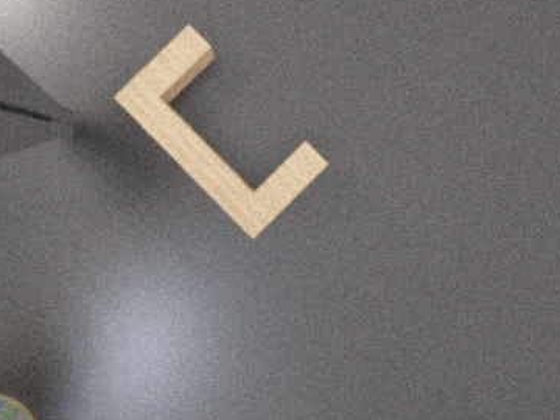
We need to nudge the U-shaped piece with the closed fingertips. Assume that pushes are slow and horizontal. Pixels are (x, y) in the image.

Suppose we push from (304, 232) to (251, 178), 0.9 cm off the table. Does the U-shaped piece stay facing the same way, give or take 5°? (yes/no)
yes
